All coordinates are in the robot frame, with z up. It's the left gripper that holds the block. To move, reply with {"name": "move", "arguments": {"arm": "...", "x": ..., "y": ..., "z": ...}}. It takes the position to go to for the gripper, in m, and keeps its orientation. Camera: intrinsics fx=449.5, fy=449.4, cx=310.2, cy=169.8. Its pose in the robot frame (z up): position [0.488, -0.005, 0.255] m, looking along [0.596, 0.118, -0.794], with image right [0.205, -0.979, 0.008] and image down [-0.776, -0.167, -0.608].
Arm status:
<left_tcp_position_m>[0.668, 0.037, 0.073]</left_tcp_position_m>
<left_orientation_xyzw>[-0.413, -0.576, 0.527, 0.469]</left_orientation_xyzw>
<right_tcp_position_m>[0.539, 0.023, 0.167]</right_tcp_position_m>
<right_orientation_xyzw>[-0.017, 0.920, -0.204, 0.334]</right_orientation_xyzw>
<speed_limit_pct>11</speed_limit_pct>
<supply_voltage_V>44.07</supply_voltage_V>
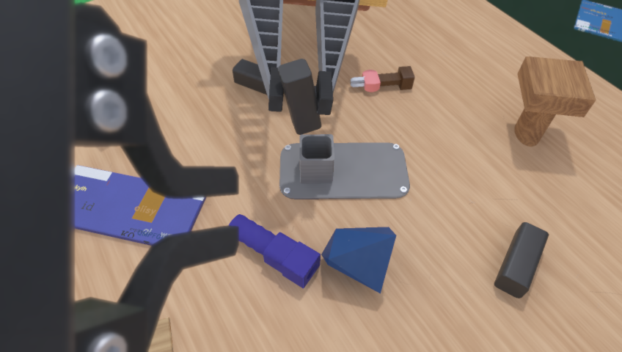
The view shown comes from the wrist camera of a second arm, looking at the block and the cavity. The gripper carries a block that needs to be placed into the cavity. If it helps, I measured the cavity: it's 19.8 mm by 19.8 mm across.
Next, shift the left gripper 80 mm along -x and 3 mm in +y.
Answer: {"name": "move", "arguments": {"arm": "left", "x": 0.588, "y": 0.040, "z": 0.073}}
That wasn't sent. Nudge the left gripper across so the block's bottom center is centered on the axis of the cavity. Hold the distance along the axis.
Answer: {"name": "move", "arguments": {"arm": "left", "x": 0.670, "y": 0.030, "z": 0.073}}
